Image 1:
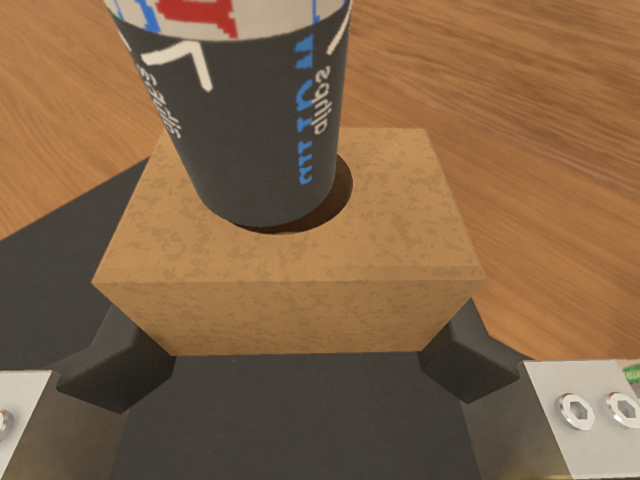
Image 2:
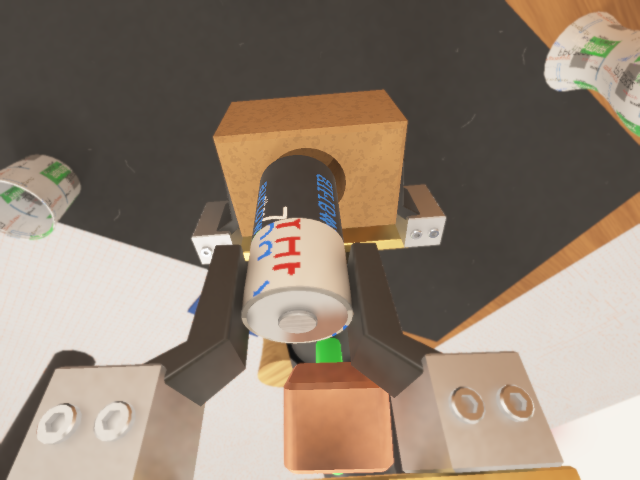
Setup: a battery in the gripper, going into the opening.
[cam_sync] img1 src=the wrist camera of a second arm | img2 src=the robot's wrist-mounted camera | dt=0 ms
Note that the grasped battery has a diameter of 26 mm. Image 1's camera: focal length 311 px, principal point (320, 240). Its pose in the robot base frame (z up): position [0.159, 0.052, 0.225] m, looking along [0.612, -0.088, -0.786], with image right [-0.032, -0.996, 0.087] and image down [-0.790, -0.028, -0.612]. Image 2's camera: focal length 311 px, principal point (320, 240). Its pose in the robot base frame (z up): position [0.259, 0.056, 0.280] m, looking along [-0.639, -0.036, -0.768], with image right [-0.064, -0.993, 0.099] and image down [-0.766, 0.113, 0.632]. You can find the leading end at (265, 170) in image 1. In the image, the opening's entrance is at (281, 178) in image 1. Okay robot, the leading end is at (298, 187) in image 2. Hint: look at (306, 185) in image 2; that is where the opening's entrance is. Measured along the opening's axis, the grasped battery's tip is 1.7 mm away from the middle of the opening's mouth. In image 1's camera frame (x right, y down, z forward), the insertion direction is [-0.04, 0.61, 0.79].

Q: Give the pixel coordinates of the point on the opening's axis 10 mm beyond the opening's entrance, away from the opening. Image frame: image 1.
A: (277, 132)
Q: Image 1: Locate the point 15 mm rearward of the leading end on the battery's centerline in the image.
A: (253, 97)
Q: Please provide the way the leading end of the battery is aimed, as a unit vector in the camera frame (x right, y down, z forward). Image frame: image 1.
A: [-0.03, 0.51, 0.86]
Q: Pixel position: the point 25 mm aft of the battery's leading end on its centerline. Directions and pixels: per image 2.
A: (298, 241)
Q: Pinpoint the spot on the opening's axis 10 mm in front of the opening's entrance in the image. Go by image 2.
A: (307, 201)
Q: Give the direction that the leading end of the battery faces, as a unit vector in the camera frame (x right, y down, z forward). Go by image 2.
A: [-0.05, -0.73, 0.69]
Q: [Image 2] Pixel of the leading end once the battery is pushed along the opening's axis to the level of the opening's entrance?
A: (298, 185)
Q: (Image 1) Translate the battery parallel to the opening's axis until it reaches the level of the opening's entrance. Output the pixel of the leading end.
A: (266, 177)
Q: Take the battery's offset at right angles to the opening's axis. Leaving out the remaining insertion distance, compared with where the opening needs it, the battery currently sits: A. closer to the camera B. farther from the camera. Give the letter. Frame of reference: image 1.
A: B
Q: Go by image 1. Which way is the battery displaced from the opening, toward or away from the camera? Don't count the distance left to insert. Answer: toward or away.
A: away
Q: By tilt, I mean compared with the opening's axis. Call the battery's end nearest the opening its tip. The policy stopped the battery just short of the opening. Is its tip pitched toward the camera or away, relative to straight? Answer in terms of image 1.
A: Its tip is pitched away from the camera.
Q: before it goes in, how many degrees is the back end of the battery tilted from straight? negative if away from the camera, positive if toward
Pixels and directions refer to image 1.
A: +6°
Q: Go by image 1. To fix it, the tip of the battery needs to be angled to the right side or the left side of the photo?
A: It needs to be angled to the left side.
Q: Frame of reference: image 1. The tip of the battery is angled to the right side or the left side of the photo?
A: It is angled to the right side.
